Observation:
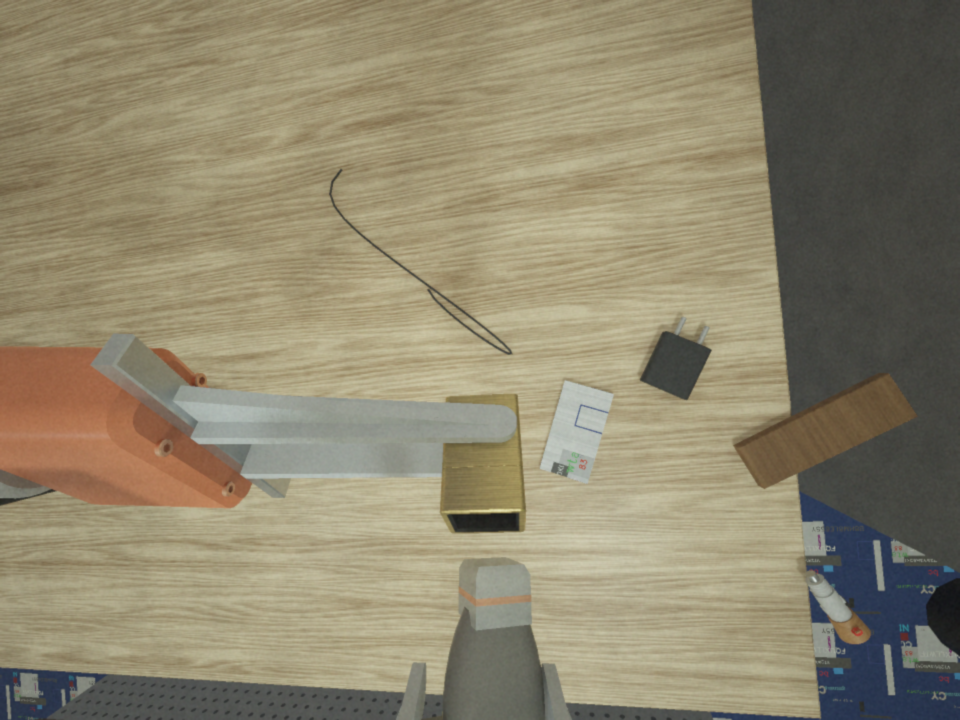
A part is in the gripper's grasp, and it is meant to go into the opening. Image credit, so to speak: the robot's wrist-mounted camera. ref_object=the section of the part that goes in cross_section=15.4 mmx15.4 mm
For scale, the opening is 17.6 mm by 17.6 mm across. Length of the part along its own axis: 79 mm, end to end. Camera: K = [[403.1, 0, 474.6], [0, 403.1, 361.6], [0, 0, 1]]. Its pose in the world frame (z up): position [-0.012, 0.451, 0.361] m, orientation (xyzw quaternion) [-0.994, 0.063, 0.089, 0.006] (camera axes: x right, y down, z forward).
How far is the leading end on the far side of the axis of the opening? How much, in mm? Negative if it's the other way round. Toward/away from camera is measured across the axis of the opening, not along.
7
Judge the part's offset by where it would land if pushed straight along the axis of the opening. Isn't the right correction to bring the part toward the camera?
Yes
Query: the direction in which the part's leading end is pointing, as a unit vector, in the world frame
[0.07, 0.95, -0.30]
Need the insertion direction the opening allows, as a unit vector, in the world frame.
[0.00, 0.81, -0.58]
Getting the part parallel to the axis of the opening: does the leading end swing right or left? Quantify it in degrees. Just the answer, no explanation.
1° left
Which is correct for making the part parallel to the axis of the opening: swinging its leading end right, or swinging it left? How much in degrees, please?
1° left
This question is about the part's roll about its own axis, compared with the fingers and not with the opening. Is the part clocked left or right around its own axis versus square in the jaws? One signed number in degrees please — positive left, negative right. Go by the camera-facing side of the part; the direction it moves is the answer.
-20
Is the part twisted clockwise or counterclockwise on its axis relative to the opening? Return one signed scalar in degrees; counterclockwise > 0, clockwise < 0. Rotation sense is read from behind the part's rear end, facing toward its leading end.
-24
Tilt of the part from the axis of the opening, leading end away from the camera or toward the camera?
Toward
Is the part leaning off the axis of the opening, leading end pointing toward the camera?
Yes
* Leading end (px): (493, 561)
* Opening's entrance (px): (485, 523)
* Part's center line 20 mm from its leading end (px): (493, 644)
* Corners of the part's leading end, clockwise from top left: (464, 559), (505, 557), (524, 564), (478, 566)
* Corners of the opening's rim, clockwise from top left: (449, 515), (516, 513), (516, 530), (457, 531)
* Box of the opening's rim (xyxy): [449, 513, 516, 531]
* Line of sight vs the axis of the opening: 76°
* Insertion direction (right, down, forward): [0.00, -0.81, 0.59]
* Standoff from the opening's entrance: 9 mm
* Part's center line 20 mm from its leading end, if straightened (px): (495, 648)
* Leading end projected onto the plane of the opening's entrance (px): (492, 529)
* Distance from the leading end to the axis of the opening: 7 mm
